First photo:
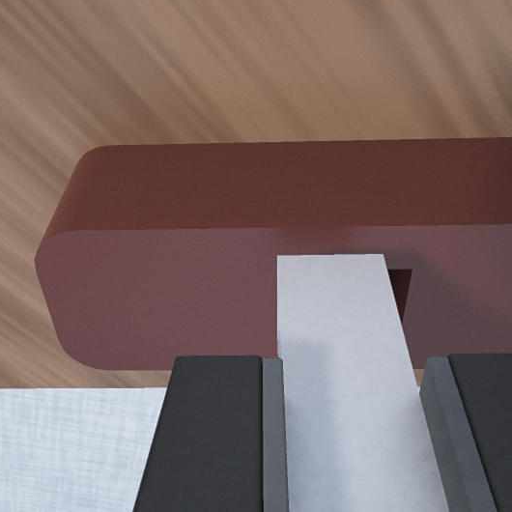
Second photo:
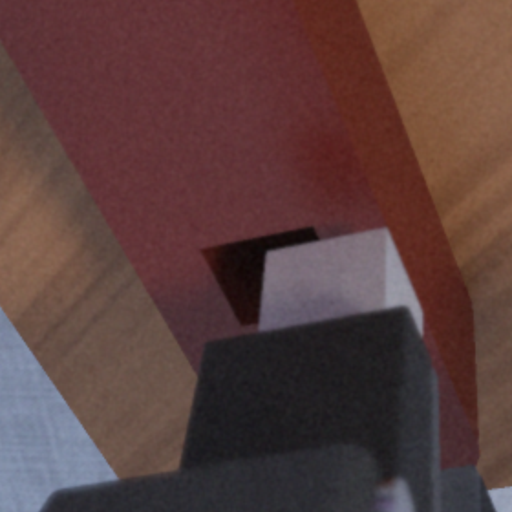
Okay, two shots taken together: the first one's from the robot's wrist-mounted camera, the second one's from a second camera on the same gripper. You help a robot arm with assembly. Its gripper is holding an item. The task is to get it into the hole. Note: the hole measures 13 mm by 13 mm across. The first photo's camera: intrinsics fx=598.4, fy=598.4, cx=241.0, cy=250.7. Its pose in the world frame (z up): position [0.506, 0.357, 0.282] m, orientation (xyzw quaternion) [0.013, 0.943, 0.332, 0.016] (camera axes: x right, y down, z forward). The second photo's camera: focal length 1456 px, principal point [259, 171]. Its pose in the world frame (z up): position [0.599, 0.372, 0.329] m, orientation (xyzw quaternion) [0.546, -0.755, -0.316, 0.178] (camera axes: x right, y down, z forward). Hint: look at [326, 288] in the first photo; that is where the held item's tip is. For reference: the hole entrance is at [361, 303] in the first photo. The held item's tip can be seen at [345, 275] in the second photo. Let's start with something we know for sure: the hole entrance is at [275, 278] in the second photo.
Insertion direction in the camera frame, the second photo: [0.08, -0.67, 0.74]
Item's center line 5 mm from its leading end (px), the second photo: [344, 312]
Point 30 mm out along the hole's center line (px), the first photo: [398, 498]
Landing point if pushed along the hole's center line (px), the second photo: [348, 220]
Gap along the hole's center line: 0.81 cm
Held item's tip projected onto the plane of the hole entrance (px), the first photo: [321, 248]
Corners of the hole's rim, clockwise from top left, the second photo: [199, 249], [313, 225], [350, 306], [241, 326]
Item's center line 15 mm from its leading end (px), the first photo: [339, 384]
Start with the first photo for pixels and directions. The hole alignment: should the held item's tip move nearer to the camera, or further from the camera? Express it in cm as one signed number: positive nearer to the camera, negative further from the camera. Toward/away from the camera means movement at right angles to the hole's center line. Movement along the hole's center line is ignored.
-1.14
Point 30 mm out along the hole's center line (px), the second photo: [254, 507]
